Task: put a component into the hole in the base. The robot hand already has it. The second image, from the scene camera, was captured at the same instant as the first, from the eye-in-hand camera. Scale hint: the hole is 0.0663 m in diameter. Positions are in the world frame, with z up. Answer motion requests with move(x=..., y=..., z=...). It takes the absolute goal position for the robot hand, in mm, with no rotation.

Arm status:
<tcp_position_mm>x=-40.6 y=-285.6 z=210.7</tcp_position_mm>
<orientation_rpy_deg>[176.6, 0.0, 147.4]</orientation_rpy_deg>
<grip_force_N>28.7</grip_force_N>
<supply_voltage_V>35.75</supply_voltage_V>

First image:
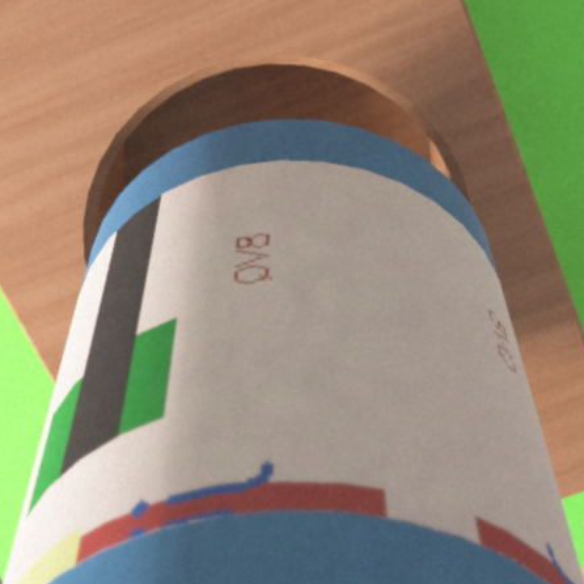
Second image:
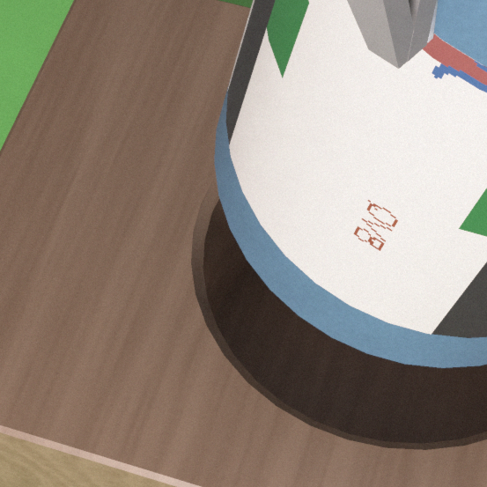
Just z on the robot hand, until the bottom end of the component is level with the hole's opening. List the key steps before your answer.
Now at x=-40.6 y=-285.6 z=210.7
Move by x=0.0 y=0.0 z=-20.6
x: -40.6 + 0.0 = -40.6
y: -285.6 + 0.0 = -285.6
z: 210.7 - 20.6 = 190.1
Final answer: move(x=-40.6, y=-285.6, z=190.1)
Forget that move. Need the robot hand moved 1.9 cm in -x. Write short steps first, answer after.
Now at x=-40.6 y=-285.6 z=210.7
Move by x=-19.0 y=0.0 z=0.0
x: -40.6 - 19.0 = -59.6
y: -285.6 + 0.0 = -285.6
z: 210.7 + 0.0 = 210.7
Final answer: move(x=-59.6, y=-285.6, z=210.7)
